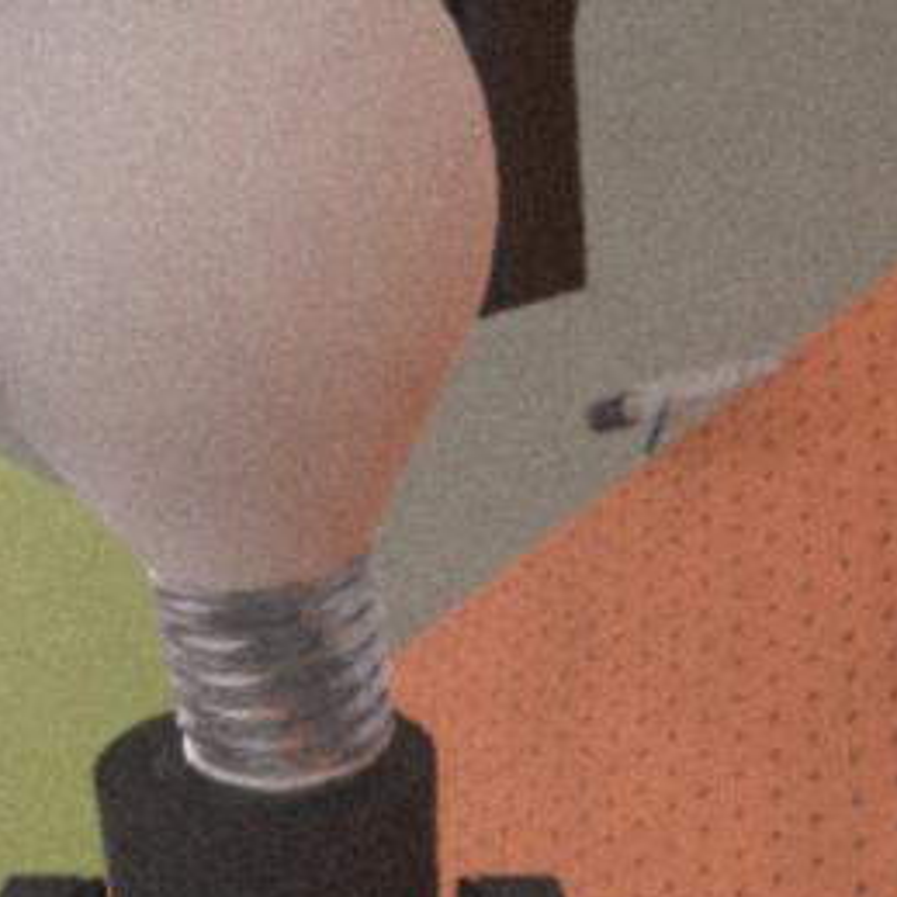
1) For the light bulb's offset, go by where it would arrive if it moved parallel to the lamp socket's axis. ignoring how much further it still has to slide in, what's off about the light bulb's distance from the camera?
it's too close
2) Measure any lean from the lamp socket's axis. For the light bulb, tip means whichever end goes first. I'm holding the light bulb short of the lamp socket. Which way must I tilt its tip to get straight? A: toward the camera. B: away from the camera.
A
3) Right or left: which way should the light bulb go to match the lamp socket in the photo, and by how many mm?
Left, 2.1 mm
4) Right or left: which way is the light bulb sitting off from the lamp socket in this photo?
right
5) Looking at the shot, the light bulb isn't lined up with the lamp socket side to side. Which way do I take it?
Left
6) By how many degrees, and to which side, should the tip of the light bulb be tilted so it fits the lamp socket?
4° to the left
